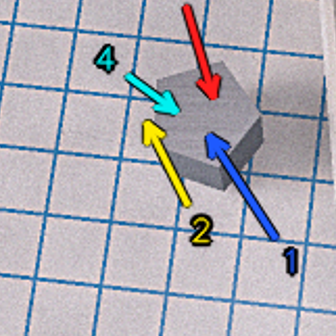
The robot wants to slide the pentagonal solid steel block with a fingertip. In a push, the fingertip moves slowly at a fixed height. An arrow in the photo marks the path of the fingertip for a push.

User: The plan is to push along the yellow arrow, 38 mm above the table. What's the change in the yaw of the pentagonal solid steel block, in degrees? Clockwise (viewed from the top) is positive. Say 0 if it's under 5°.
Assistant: 34
